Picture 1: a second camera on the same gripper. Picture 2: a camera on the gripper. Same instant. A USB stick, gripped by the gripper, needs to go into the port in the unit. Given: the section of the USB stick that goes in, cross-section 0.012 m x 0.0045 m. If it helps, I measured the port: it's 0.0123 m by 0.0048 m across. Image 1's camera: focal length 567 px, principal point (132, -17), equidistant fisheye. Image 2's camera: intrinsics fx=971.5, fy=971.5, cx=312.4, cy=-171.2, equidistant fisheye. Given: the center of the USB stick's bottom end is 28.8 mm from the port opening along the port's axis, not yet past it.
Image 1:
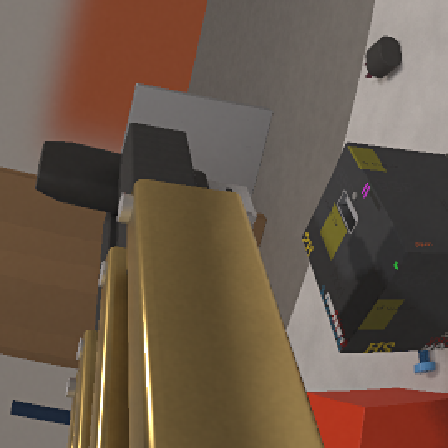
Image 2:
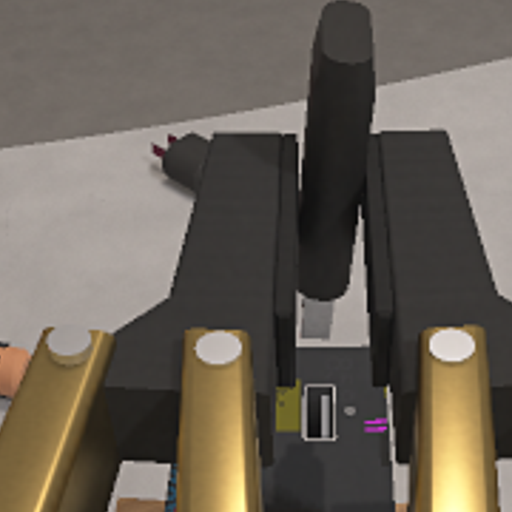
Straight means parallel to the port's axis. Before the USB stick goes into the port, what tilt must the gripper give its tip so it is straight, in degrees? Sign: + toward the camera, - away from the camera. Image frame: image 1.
+6°

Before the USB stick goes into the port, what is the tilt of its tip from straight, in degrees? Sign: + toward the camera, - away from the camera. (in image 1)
-6°

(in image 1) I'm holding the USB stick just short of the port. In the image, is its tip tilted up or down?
Down

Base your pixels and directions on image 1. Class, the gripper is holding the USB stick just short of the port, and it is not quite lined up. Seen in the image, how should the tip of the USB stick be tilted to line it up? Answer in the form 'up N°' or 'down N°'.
up 2°

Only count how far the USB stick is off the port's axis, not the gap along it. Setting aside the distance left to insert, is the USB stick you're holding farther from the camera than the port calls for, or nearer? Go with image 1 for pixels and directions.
Nearer

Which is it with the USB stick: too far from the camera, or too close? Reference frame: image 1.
Too close to the camera, 1.7 mm.

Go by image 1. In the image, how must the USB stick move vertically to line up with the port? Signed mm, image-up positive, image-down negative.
+2.0 mm

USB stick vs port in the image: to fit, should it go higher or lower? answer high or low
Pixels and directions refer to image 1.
high
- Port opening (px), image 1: (347, 211)
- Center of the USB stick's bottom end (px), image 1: (248, 207)
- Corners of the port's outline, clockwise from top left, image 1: (344, 190), (358, 219), (350, 232), (338, 204)
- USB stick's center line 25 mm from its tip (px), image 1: (153, 190)
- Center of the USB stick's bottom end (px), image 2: (315, 311)
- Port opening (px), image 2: (319, 412)
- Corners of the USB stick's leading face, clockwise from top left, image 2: (300, 282), (329, 284), (329, 340), (299, 339)
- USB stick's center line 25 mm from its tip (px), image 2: (328, 194)
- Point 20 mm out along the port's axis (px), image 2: (319, 337)
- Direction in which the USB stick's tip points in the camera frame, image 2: [-0.08, 0.94, 0.34]
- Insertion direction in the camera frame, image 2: [0.01, 0.96, 0.28]
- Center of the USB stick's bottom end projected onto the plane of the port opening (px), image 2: (316, 423)
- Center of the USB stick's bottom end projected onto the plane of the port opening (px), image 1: (349, 218)
